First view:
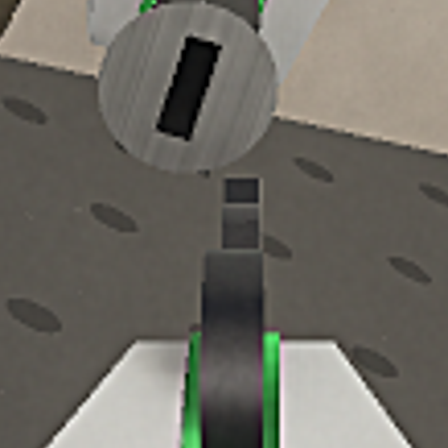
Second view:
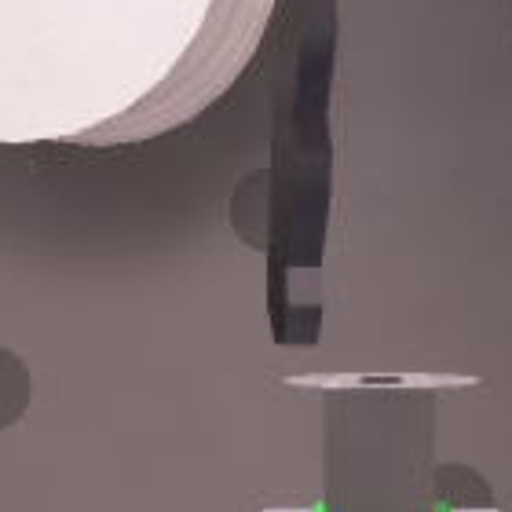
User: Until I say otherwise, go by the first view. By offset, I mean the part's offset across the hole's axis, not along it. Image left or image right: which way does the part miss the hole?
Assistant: Image right

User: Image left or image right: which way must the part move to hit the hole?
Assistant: Image left

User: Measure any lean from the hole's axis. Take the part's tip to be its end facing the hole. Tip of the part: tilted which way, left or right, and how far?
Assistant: 2.0° to the right

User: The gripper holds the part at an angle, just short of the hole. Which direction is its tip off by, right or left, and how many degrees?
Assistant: Right, 2.0 degrees

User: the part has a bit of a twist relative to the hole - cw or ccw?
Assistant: ccw

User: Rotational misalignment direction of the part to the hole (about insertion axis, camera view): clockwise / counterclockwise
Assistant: counterclockwise

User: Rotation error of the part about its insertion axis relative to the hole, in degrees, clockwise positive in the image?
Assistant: -18.9

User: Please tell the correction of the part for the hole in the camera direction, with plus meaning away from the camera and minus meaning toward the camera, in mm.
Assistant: -8 mm
